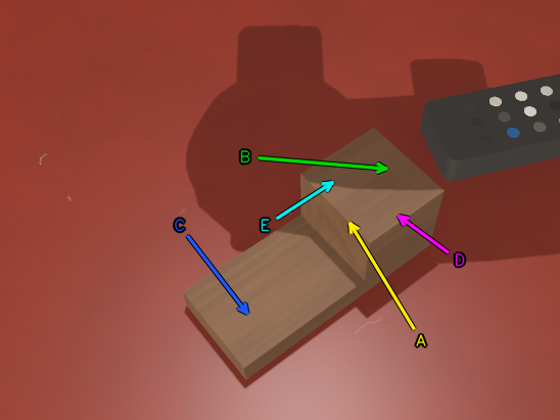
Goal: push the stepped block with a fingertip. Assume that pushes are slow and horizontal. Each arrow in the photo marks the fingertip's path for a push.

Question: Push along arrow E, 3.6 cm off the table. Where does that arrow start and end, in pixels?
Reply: From (277, 218) to (331, 182)

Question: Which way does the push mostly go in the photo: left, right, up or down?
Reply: right

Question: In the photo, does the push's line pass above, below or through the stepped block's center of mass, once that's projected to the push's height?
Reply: Above it

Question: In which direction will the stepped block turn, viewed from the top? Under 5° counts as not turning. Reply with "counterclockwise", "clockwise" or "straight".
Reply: clockwise
